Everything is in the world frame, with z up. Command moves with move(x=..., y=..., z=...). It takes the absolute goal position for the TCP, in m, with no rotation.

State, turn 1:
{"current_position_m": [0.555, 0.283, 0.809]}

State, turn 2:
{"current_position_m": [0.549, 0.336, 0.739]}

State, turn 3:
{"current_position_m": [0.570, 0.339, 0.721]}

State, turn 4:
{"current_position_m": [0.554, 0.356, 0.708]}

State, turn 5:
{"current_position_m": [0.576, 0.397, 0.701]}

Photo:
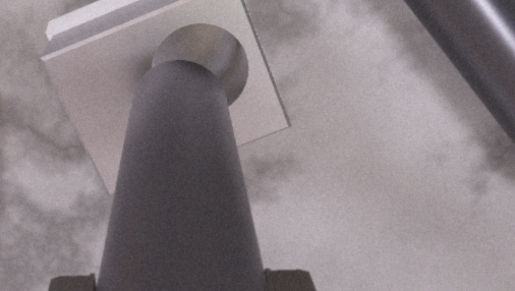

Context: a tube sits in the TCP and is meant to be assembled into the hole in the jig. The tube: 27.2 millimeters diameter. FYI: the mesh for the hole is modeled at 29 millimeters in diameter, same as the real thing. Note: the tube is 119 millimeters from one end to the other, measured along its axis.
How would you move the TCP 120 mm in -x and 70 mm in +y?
move(x=0.456, y=0.467, z=0.701)

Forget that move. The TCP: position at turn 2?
[0.549, 0.336, 0.739]
